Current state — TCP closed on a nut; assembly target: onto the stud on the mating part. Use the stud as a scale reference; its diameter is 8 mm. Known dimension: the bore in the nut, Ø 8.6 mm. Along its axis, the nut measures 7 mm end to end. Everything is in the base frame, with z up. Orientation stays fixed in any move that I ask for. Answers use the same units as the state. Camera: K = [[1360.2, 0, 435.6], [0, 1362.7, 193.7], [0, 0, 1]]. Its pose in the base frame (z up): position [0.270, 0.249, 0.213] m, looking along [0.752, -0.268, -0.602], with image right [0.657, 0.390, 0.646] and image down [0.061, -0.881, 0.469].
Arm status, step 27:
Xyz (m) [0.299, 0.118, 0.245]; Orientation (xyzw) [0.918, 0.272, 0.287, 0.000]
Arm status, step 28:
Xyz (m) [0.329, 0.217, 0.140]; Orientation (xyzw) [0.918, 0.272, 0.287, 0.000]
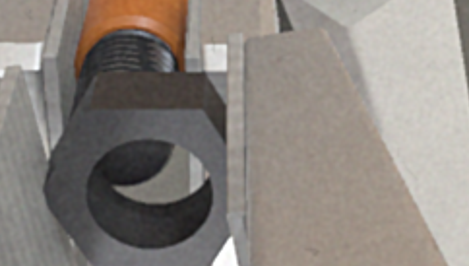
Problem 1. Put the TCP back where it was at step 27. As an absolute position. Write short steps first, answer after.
Now at [0.329, 0.217, 0.140]
Move by [-0.030, -0.099, 0.105]
x: 0.329 - 0.030 = 0.299
y: 0.217 - 0.099 = 0.118
z: 0.140 + 0.105 = 0.245
Answer: [0.299, 0.118, 0.245]

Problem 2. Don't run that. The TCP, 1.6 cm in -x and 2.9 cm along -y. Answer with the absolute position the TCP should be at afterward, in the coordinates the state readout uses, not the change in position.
[0.313, 0.188, 0.140]

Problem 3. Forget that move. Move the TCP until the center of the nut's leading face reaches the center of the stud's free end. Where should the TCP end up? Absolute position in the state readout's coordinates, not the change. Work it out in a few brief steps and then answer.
Now at [0.329, 0.217, 0.140]
Move by [-0.002, 0.000, -0.002]
x: 0.329 - 0.002 = 0.327
y: 0.217 + 0.000 = 0.217
z: 0.140 - 0.002 = 0.138
Answer: [0.327, 0.217, 0.138]
